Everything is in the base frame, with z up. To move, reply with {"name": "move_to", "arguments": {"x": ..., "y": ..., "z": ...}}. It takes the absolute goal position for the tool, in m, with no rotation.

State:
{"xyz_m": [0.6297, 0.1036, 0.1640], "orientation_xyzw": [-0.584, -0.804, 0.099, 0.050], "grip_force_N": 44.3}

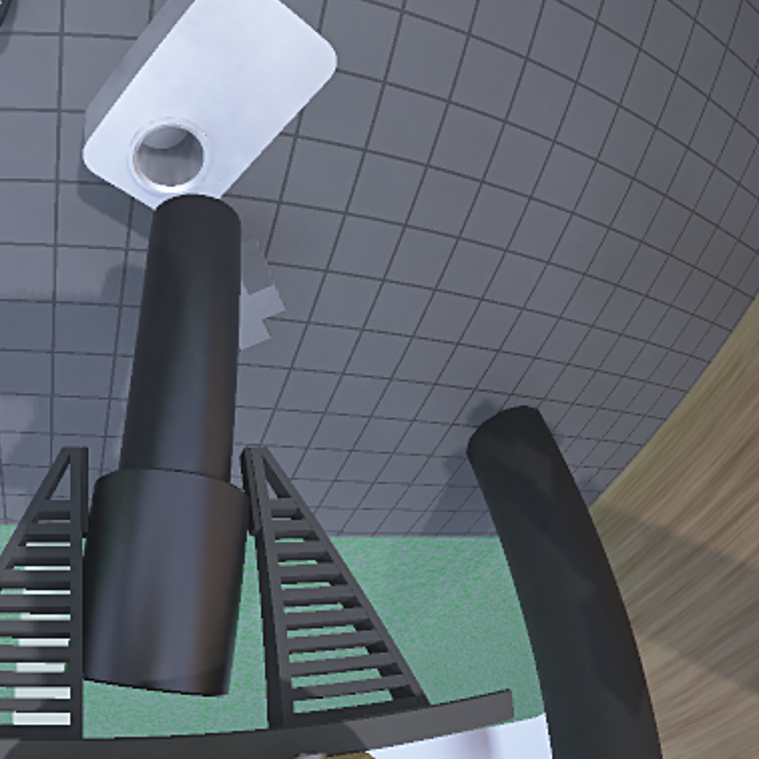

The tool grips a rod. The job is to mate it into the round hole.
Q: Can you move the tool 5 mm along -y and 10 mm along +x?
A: {"name": "move_to", "arguments": {"x": 0.6397, "y": 0.0986, "z": 0.1640}}
